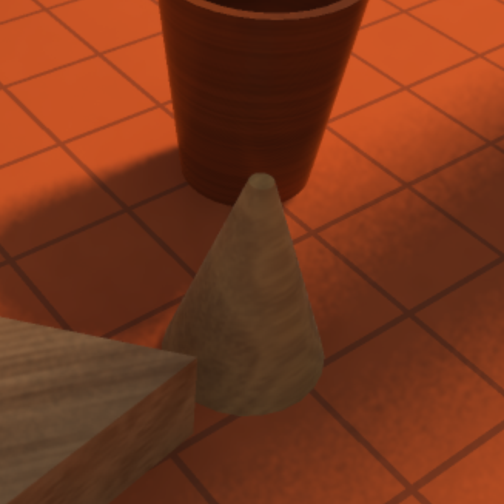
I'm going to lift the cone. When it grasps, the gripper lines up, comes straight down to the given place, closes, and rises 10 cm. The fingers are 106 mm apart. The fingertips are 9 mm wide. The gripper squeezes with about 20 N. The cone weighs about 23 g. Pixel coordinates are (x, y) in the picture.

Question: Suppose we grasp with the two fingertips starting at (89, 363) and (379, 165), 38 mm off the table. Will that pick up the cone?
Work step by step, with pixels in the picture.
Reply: Way in: clear.
The fingers overlap it by 23 mm from their tips.
Width at the pads: 20 mm
Once gripped, the pads press on it about 20° from head-on.
Weight: about 23 g
Center of mass: (247, 308), 0 mm horizontally from the middle of where it's gripped
The pads can hold that.
Answer: Yes
